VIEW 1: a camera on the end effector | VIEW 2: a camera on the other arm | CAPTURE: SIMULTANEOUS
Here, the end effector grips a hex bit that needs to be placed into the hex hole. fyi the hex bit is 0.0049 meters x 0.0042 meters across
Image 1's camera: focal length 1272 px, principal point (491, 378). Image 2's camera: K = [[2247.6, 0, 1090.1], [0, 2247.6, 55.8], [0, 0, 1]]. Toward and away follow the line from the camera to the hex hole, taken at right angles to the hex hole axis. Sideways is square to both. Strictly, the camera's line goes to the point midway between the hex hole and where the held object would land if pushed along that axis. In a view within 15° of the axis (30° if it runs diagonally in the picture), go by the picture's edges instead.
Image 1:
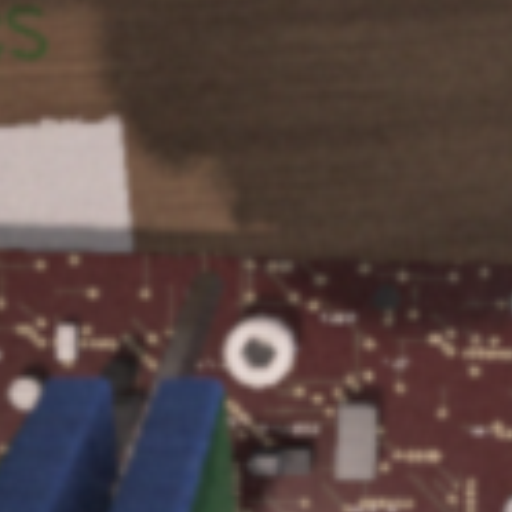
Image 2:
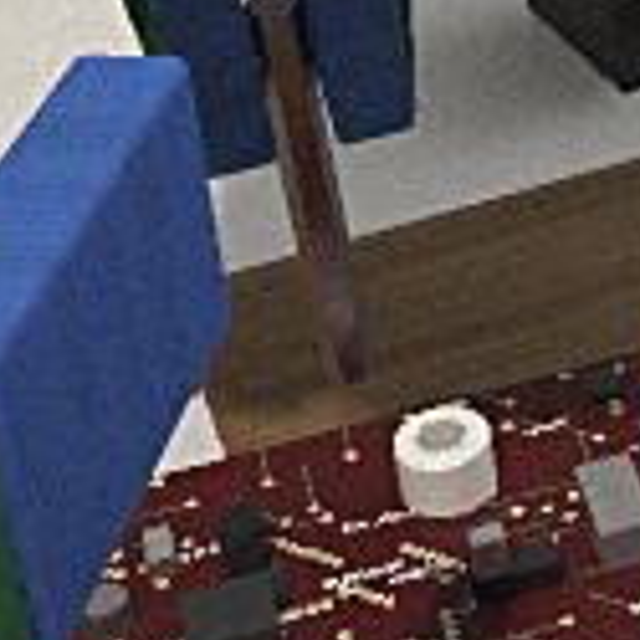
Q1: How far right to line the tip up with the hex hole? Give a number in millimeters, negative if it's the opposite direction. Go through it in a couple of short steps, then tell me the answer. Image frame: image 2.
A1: Tip at (350, 367), hex hole at (440, 435)
Gap along the axis ≈ 3.6 mm
Pushed straight in, it lands at (355, 393)
Its miss has a component of 75.7 px left
Scale that way ≈ 10.15 px/mm
Offset = 75.7 / 10.15 = 7.5 mm
Final answer: 7.5
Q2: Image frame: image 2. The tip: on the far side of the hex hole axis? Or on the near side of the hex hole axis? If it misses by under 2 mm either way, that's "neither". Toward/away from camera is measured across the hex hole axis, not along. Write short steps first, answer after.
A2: Tip at (350, 367), hex hole at (440, 435)
Gap along the axis ≈ 3.6 mm
Pushed straight in, it lands at (355, 393)
Its miss has a component of 59.9 px to the far side
Scale that way ≈ 6.15 px/mm
Offset = 59.9 / 6.15 = 9.7 mm
Final answer: far side
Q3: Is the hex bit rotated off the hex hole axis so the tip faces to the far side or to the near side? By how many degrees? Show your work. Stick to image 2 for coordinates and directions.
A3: If it were straight, the hex bit would be seen about 52° from end-on
It's seen about 31° from end-on
Its tail end leans 52 - 31 = 21° to the near side, so its tip points to the far side
Final answer: 21 degrees to the far side
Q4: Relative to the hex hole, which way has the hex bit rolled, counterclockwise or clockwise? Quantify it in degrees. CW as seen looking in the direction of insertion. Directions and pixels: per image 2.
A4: Unclear from this view: somewhere between 21 degrees clockwise and 9 degrees counterclockwise. A closer look or another angle would help.
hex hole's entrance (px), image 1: (258, 353)
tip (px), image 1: (207, 283)
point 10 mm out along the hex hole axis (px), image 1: (251, 361)
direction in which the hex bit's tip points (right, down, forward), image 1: [-0.05, -0.46, 0.88]
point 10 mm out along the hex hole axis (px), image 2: (427, 360)
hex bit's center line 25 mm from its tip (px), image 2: (321, 233)
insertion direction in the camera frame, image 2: [-0.02, 0.85, 0.53]
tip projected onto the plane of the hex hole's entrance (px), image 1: (210, 282)
